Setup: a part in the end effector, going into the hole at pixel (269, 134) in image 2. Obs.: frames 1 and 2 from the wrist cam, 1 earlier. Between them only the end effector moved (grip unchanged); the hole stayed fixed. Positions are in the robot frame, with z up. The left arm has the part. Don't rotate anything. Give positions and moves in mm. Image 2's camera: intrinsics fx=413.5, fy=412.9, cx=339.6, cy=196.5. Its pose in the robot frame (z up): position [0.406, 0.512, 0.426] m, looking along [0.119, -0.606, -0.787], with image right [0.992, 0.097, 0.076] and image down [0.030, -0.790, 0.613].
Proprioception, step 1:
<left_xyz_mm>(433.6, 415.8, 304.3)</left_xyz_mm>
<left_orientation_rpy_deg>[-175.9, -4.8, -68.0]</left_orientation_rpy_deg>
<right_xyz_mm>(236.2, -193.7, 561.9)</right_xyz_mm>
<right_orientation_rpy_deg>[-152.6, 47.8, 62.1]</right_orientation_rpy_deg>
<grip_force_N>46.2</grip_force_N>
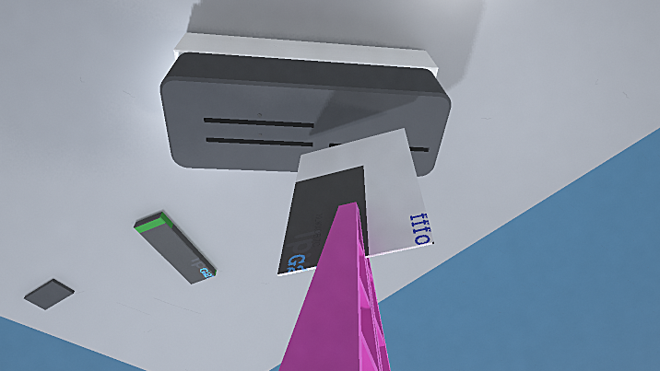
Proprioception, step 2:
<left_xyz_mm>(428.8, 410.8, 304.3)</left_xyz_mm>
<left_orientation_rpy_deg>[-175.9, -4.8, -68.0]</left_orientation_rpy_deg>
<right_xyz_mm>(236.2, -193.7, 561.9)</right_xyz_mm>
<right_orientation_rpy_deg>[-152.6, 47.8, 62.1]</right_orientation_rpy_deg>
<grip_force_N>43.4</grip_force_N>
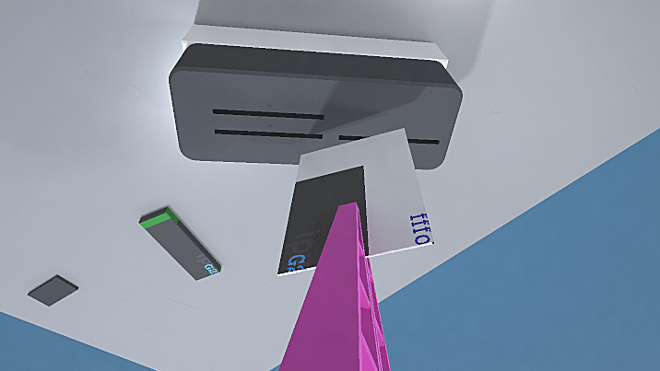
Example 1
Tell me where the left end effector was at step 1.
(433.6, 415.8, 304.3)

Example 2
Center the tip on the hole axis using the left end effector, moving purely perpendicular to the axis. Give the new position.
(387.1, 405.9, 304.3)

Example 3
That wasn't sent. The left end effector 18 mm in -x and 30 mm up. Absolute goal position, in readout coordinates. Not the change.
(410.8, 410.8, 334.3)
